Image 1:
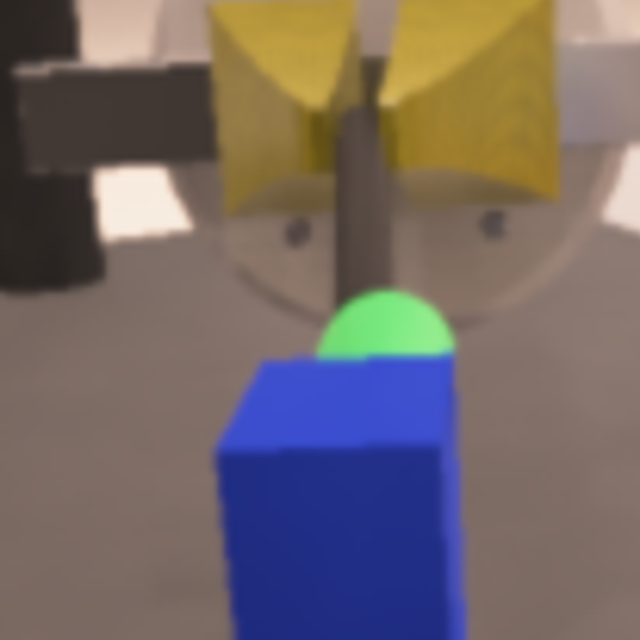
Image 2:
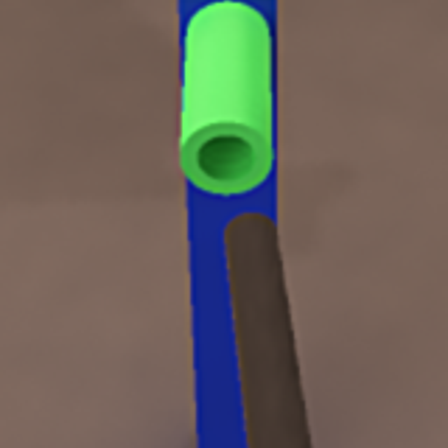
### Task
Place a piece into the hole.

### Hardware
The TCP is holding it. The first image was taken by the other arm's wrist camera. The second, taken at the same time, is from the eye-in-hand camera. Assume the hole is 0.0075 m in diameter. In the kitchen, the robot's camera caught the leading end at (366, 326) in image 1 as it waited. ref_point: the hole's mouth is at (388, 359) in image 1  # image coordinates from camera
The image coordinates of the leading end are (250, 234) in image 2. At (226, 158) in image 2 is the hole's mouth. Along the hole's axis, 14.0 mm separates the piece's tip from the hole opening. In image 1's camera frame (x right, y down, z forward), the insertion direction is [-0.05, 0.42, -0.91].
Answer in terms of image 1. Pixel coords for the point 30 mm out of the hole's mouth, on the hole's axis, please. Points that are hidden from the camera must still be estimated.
(407, 289)

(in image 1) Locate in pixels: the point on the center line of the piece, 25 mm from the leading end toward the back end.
(363, 260)

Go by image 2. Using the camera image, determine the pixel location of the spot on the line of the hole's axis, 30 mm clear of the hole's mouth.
(223, 332)

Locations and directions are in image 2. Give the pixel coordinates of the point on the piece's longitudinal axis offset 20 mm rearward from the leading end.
(266, 350)

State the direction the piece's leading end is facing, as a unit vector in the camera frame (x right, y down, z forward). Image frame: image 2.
[-0.10, -0.44, 0.89]

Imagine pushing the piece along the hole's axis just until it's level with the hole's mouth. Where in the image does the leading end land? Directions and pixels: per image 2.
(250, 158)

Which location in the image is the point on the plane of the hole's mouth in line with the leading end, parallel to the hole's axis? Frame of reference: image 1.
(353, 362)

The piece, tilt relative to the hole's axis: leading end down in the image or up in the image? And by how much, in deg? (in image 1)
3° down

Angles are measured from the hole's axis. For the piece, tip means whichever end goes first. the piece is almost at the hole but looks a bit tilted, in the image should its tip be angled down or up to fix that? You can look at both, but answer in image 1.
its tip should be angled up.

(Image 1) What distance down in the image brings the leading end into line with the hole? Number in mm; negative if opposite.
0

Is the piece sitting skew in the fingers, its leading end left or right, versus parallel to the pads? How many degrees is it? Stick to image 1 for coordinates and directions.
6° right

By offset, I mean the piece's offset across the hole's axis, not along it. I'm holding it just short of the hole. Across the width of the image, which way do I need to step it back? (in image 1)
To the right.

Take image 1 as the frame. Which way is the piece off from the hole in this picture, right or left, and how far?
Left, 3 mm
